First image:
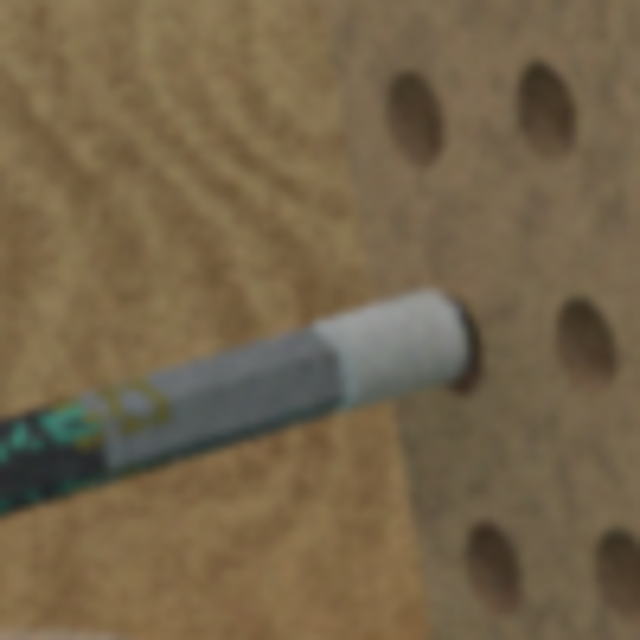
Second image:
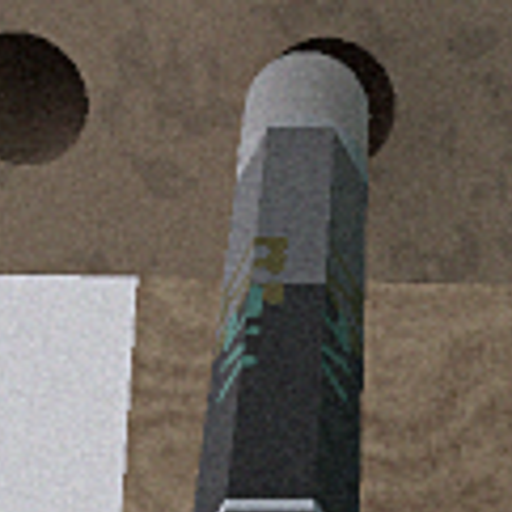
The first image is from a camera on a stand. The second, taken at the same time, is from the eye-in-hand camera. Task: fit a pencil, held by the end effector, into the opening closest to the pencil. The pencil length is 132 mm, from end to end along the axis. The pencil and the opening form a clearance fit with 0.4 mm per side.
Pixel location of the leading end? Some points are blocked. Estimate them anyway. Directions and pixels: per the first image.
[448, 332]
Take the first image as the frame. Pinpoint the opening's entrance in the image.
[454, 346]
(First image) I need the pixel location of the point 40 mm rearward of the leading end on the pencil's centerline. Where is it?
[49, 454]
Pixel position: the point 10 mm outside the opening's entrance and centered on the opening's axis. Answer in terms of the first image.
[357, 370]
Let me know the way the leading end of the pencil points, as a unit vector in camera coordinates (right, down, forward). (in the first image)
[0.76, -0.26, 0.59]
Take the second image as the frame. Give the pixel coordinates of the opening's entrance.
[328, 105]
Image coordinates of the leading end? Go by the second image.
[307, 109]
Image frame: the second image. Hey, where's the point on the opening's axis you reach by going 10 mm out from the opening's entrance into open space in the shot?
[317, 161]
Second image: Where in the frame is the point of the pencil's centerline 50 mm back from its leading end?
[280, 457]
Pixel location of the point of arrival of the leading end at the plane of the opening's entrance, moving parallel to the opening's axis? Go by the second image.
[307, 107]
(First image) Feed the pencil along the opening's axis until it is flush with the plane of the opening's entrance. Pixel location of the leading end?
[450, 331]
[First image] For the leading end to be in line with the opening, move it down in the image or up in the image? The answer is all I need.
Down
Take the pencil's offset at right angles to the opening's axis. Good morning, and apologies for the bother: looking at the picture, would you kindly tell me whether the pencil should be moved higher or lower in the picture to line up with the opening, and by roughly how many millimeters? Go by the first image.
Lower, by 1 mm
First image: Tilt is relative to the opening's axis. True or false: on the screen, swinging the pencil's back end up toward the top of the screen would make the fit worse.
False
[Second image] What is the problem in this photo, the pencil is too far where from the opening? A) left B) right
A
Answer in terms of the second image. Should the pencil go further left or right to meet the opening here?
right
